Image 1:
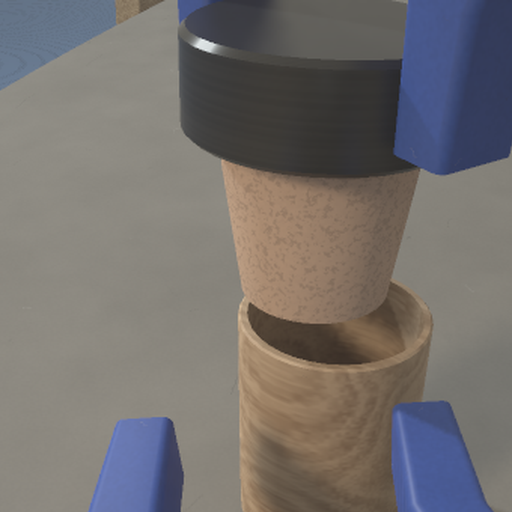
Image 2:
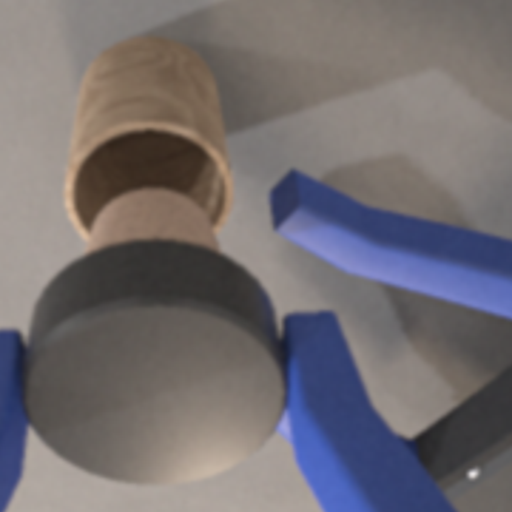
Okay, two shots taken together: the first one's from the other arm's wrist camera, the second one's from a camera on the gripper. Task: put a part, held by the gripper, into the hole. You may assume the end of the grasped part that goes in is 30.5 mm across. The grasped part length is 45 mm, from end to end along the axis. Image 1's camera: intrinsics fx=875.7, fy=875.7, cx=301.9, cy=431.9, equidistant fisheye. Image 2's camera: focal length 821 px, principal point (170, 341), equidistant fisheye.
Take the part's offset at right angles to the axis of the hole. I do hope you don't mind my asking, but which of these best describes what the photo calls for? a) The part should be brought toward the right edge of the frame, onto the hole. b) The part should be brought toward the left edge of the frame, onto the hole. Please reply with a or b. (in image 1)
a

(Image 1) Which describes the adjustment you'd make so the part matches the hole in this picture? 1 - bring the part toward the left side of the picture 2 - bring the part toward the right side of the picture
2

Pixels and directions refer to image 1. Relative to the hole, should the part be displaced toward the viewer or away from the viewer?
Away from the viewer

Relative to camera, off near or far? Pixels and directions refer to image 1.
Near
